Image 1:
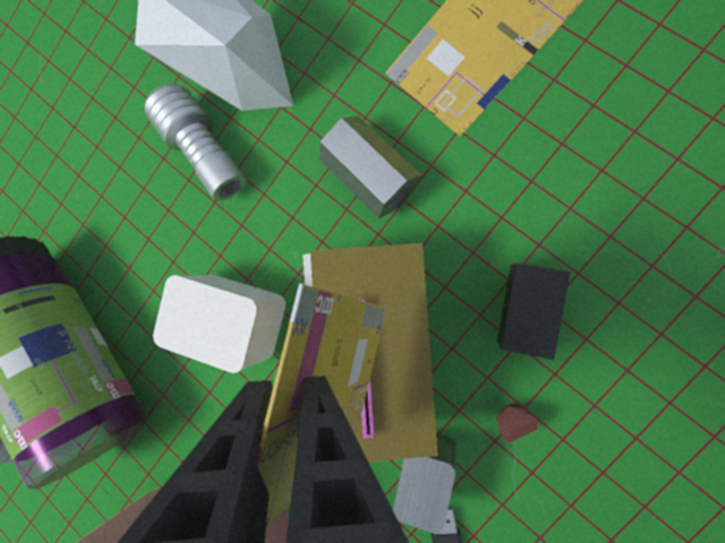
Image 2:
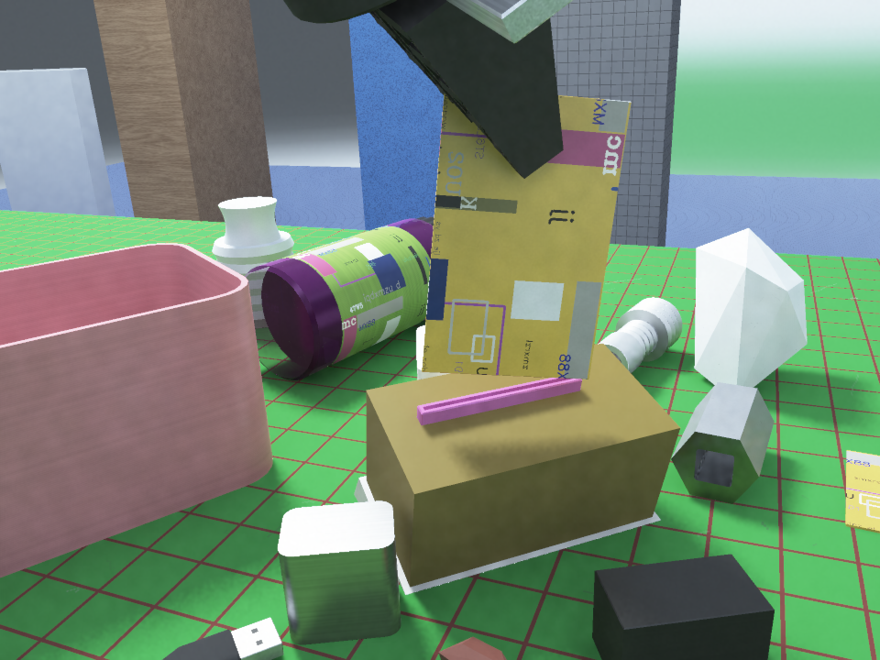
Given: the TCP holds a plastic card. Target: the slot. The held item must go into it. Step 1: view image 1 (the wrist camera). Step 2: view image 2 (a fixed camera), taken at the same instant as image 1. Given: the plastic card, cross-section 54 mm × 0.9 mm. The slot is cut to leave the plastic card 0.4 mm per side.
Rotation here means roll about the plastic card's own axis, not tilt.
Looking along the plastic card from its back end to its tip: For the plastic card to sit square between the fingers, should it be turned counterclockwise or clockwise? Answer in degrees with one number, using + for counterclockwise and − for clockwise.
+18
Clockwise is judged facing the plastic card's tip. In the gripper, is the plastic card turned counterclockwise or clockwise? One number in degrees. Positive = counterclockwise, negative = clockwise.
+18
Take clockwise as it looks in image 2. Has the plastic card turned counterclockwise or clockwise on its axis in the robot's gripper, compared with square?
Clockwise
